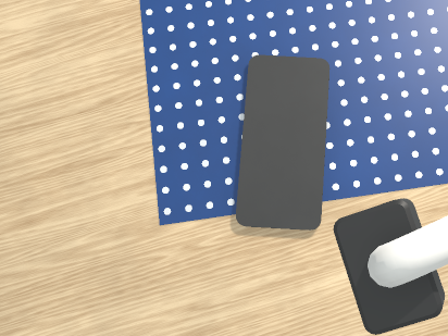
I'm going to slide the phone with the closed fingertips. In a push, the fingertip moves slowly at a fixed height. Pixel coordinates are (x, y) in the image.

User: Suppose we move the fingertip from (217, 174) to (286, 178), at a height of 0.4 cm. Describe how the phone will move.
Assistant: It slides, and turns counterclockwise by about 25° (seen from above).
